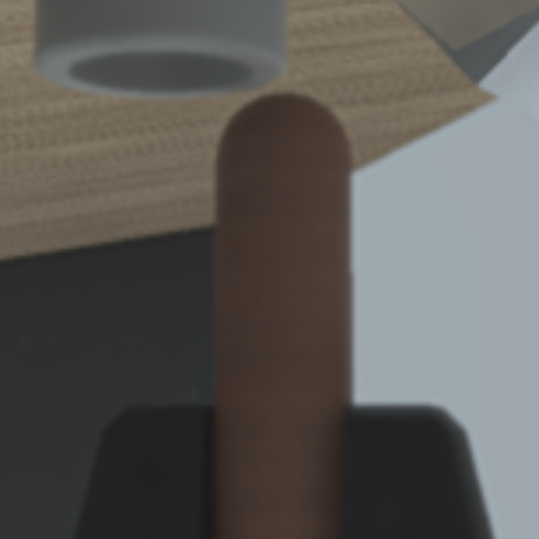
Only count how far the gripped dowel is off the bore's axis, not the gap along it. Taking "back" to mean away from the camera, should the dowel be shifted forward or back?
forward

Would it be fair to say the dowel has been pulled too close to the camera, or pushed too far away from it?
pushed

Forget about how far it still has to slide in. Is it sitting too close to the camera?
No

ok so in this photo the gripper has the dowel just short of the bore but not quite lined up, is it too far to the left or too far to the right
too far to the right

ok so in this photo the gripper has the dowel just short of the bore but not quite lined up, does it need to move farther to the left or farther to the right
farther to the left
